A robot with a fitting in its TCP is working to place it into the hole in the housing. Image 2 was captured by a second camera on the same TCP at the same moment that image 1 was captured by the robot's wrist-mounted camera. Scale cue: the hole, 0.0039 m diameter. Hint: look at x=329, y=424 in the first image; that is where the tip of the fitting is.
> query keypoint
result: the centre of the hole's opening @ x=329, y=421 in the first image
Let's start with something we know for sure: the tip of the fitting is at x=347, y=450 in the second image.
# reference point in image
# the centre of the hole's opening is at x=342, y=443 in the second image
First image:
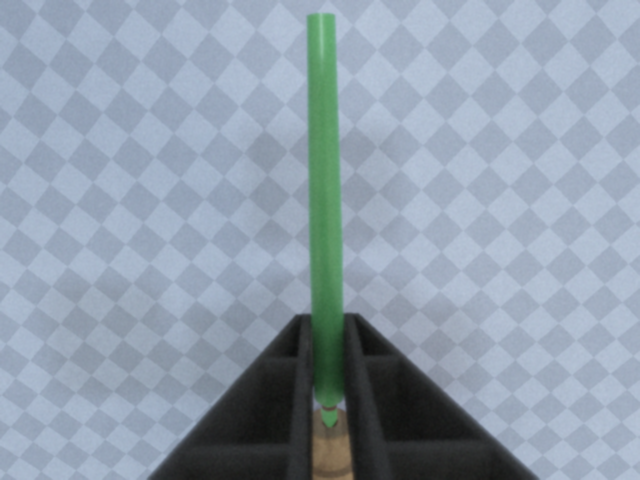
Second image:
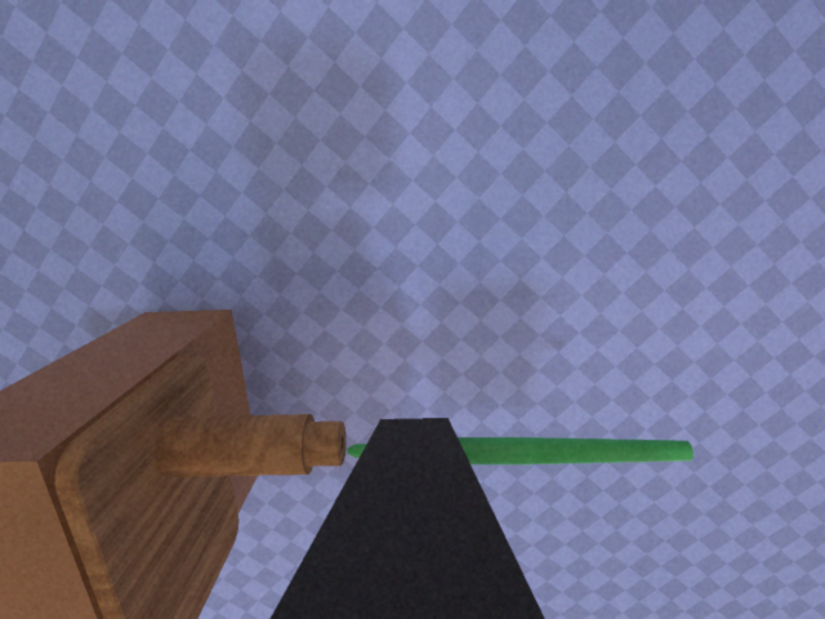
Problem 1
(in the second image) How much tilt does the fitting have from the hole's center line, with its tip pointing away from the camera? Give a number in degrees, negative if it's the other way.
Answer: 2

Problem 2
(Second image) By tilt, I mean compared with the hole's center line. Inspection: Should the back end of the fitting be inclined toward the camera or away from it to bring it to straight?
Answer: The back end should be inclined 2° away from the camera.

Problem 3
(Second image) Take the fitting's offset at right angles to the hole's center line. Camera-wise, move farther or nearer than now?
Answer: Farther

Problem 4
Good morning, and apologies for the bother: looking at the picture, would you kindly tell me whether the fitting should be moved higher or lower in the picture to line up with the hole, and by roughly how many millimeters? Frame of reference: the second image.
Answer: Higher, by 2.0 mm

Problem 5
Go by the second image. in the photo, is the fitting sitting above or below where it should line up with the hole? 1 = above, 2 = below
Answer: 2

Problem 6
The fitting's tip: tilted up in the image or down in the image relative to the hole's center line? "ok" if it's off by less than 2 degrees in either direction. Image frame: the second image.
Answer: ok
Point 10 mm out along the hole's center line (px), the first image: x=329, y=385
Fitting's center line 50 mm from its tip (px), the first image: x=325, y=214
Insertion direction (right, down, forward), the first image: [0.01, 0.96, 0.27]
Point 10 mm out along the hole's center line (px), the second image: x=379, y=442
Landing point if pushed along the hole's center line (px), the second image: x=340, y=450
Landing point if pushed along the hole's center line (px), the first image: x=329, y=431
